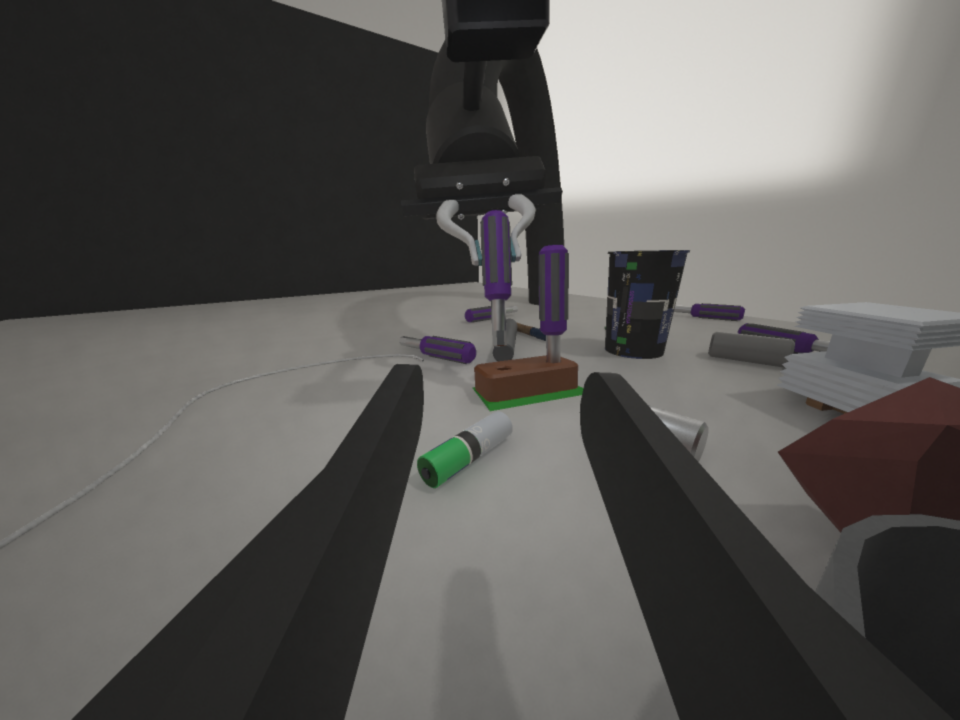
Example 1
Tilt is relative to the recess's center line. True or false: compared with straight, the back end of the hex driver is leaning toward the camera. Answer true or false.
false

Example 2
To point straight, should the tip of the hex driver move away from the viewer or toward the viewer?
away

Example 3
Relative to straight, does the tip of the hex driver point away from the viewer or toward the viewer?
toward

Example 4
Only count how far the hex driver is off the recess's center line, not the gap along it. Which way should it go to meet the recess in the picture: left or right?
Right

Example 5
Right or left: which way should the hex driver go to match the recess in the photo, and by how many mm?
Right, 1.8 mm

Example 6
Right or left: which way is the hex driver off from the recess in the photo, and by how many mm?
Left, 1.8 mm
